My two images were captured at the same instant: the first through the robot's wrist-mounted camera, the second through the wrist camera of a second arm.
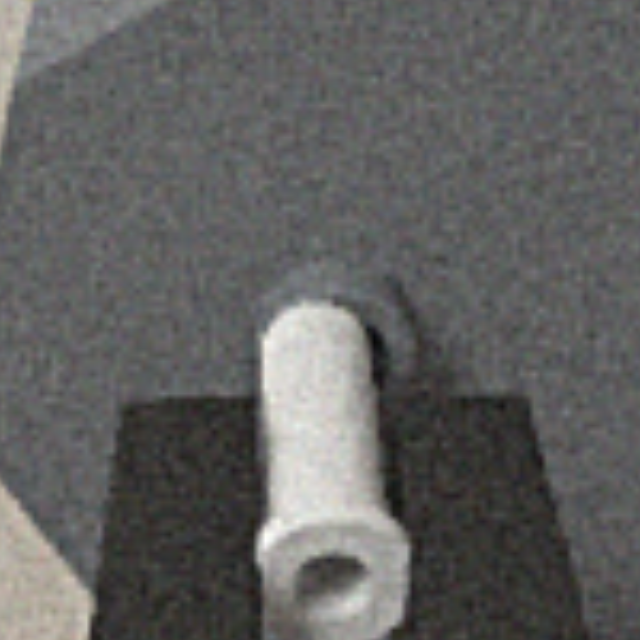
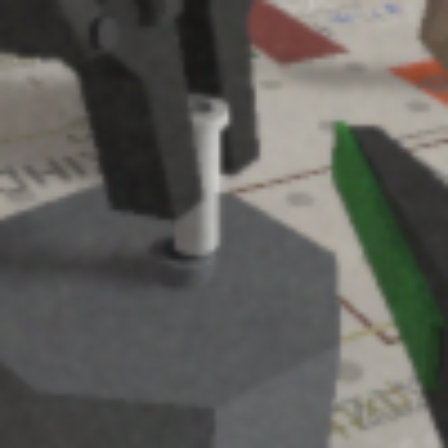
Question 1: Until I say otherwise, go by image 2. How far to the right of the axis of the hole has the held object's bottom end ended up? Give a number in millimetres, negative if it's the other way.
2.3
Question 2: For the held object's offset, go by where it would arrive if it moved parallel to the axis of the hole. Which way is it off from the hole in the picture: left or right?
Right
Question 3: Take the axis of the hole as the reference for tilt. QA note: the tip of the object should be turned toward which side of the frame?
Left
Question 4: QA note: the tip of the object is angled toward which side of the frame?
Right
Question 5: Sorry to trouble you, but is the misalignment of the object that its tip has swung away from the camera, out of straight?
Yes
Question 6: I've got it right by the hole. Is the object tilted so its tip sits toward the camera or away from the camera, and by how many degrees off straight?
Tip away from the camera, 2°
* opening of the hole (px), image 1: (336, 363)
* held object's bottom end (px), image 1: (315, 349)
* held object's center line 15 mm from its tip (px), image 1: (325, 480)
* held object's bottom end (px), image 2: (195, 243)
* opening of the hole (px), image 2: (181, 249)
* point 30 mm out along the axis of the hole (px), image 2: (188, 86)
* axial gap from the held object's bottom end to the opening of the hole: 1.2 mm
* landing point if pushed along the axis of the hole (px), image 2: (195, 249)
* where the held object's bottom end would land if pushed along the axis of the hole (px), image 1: (315, 339)
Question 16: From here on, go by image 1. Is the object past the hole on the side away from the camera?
No
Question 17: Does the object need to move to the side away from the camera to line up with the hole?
Yes
